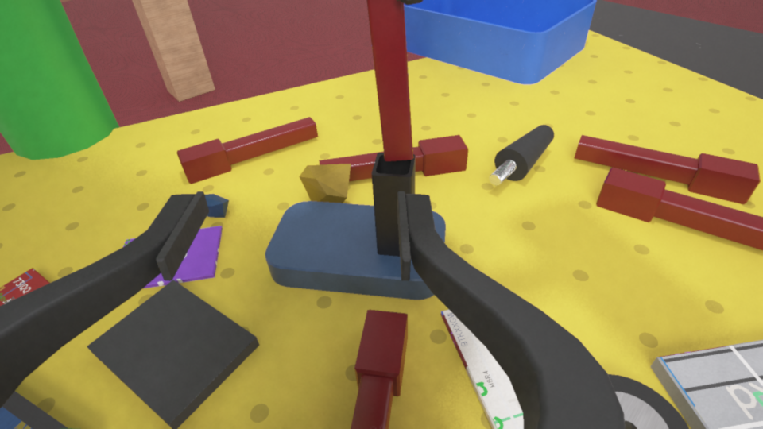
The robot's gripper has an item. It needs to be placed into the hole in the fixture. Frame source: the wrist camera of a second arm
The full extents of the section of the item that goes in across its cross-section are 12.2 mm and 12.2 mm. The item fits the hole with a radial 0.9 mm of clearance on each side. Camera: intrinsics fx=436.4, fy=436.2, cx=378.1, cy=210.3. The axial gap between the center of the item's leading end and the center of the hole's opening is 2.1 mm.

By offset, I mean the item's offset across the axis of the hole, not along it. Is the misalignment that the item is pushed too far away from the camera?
Yes

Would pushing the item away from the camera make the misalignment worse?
Yes

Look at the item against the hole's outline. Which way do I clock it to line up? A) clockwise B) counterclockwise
A

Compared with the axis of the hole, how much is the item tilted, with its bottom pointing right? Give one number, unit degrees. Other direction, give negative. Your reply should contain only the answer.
+3

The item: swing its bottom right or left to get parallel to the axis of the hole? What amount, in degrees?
3° left

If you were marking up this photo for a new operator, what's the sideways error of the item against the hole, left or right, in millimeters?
Right, 2.3 mm

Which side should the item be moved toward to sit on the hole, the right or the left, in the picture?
left

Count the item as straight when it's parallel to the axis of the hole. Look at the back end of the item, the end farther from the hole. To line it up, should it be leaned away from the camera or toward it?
Toward it

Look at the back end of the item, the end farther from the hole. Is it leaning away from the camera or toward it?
Away
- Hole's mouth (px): x=393, y=164
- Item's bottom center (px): x=398, y=152
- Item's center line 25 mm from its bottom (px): x=394, y=98
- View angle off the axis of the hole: 55°
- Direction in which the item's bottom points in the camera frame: [0.10, 0.77, 0.63]
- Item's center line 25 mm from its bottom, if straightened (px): x=397, y=99
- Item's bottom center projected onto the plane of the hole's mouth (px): x=398, y=156
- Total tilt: 4°
